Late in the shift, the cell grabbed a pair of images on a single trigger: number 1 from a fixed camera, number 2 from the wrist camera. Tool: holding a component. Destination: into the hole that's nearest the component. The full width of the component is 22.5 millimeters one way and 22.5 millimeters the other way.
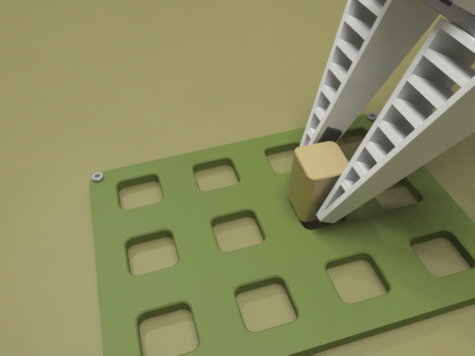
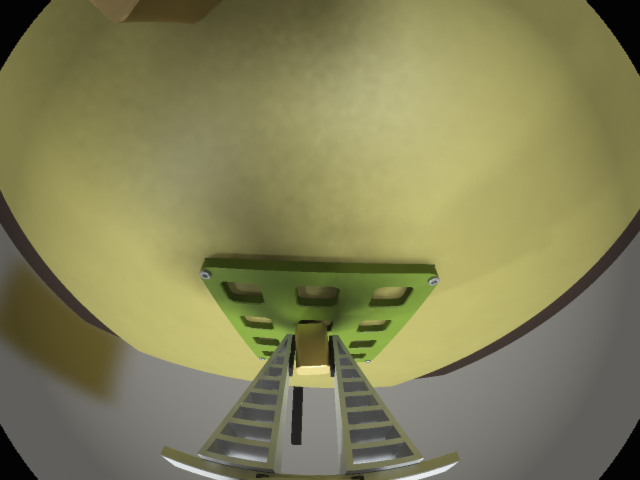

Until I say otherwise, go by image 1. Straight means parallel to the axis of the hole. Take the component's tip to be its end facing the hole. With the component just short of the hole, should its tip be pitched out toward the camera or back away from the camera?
Out toward the camera
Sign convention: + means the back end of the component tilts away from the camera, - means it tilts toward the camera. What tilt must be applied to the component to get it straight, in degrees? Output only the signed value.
+3
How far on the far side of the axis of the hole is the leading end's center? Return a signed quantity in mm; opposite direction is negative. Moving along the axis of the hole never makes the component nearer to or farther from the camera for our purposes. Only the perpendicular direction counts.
2.4
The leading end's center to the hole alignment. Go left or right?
Right
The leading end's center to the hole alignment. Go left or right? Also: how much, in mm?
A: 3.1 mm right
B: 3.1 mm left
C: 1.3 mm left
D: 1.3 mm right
A
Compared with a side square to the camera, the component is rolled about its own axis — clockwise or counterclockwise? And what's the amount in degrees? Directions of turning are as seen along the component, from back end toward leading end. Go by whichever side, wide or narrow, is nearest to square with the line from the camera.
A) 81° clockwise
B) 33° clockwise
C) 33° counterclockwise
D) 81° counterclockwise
C
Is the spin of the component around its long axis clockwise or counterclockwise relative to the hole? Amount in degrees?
0°
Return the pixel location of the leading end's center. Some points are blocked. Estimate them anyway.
[312, 202]
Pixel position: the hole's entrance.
[318, 208]
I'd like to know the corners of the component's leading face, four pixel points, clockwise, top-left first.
[286, 191], [323, 184], [340, 214], [301, 222]
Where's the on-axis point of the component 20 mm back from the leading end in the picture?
[318, 176]
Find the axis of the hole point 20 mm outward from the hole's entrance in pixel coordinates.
[321, 180]
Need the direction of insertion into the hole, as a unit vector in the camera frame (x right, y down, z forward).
[0.04, 0.72, 0.69]
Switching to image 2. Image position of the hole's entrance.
[315, 327]
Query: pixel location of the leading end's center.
[310, 329]
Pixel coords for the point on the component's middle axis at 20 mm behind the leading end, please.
[312, 354]
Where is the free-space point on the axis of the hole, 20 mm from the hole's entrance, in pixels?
[315, 352]
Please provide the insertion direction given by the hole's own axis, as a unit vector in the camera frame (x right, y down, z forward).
[0.01, -0.74, 0.68]
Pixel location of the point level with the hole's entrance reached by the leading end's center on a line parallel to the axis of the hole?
[310, 327]
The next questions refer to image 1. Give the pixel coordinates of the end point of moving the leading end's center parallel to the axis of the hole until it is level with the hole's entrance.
[312, 204]
